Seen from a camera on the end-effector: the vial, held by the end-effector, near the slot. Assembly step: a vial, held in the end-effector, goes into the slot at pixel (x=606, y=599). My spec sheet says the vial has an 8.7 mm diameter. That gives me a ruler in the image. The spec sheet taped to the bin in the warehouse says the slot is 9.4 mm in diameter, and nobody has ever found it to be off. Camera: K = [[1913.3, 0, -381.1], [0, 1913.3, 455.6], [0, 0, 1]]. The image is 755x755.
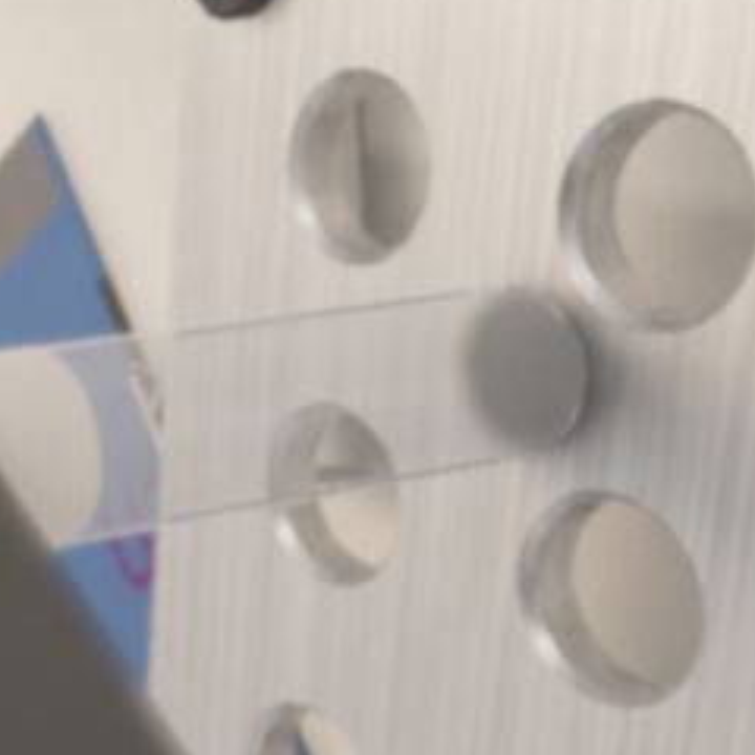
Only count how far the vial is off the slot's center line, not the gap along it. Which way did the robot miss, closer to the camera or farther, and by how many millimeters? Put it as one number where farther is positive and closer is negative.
+2 mm
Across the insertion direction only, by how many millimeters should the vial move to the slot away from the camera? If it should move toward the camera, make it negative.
-2 mm
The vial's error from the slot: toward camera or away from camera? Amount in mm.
Away from camera, 2 mm.
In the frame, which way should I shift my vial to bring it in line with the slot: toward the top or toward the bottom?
bottom
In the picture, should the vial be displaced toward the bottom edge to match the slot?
Yes
